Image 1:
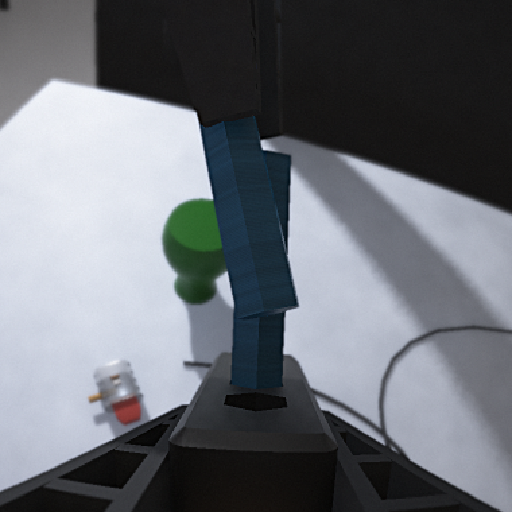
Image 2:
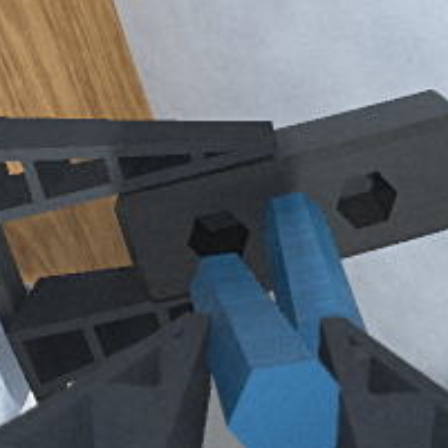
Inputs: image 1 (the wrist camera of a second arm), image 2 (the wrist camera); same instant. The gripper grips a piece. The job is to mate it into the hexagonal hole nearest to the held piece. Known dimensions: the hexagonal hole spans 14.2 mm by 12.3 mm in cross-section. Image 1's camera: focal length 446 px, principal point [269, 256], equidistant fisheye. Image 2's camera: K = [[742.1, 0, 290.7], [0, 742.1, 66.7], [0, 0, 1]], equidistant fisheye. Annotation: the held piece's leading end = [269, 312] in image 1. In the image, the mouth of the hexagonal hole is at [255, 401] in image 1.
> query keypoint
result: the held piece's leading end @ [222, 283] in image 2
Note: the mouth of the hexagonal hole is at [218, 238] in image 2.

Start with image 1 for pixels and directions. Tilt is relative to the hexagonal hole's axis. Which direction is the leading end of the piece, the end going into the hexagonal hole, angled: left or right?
right
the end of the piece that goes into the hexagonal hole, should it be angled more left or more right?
left
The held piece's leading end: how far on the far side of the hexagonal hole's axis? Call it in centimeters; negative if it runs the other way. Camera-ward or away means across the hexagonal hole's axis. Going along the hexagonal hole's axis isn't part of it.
0.02
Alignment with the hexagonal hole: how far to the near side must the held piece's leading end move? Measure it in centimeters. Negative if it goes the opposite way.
0.02
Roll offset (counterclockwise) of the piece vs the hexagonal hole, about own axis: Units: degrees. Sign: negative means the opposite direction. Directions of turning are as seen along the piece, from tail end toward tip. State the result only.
-8
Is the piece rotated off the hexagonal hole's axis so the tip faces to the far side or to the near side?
near side
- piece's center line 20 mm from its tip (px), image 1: [248, 216]
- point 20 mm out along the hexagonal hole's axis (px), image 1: [259, 301]
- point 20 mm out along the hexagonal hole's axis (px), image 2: [219, 280]
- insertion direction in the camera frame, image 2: [-0.10, -0.19, 0.98]
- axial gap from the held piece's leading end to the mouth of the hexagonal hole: 1.79 cm
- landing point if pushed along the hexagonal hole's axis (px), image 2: [221, 245]
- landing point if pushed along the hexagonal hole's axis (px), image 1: [265, 401]
